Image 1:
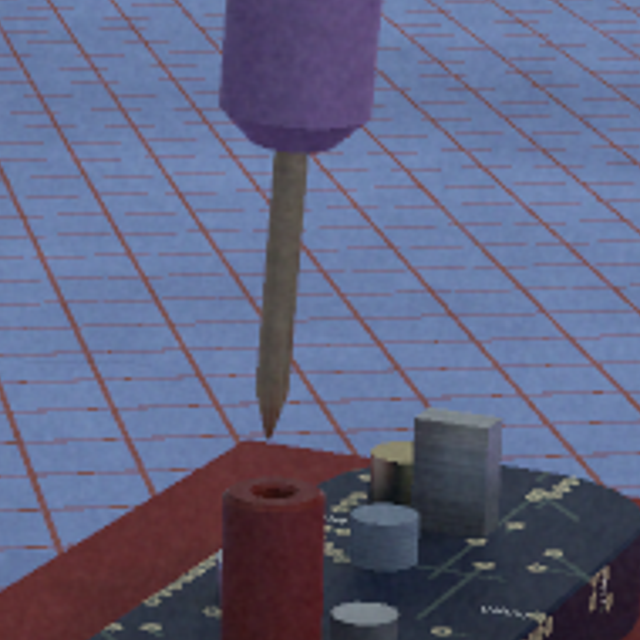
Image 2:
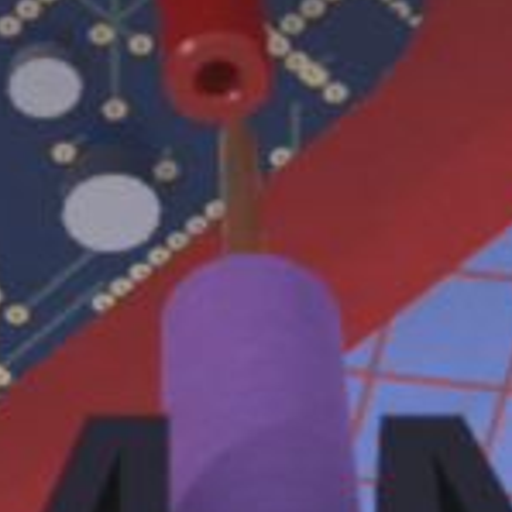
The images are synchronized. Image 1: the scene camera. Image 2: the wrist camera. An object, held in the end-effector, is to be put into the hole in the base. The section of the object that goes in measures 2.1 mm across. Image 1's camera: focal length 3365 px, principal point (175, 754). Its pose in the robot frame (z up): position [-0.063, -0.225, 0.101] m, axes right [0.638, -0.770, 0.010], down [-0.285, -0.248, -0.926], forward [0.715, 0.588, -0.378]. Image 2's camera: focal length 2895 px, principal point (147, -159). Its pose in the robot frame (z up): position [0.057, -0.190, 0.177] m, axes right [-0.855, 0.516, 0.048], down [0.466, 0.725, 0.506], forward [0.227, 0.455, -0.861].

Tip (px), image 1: (268, 438)
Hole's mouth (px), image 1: (274, 490)
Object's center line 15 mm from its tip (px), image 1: (287, 207)
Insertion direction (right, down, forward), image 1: [-0.01, 0.93, 0.38]
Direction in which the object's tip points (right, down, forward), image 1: [-0.07, 0.91, 0.42]
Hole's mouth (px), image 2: (219, 81)
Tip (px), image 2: (235, 109)
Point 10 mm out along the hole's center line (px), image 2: (231, 183)
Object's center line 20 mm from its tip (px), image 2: (249, 314)
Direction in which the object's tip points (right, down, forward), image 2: [-0.01, -0.45, 0.89]
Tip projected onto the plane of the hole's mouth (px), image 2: (230, 73)
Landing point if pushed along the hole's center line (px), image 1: (266, 494)

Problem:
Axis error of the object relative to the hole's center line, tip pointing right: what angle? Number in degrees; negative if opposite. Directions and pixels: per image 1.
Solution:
-3

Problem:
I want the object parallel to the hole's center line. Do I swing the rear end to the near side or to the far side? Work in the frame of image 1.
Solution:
Far side

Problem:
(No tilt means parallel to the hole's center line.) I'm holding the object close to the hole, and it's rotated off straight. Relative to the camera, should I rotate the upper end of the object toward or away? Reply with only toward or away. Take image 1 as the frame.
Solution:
away

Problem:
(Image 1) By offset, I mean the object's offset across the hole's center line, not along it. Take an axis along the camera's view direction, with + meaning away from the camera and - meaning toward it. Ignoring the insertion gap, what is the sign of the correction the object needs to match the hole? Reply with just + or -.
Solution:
+

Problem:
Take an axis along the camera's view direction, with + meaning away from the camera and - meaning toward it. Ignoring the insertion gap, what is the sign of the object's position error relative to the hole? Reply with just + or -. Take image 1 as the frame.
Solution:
-

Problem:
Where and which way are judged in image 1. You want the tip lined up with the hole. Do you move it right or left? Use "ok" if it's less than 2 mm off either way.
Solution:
ok
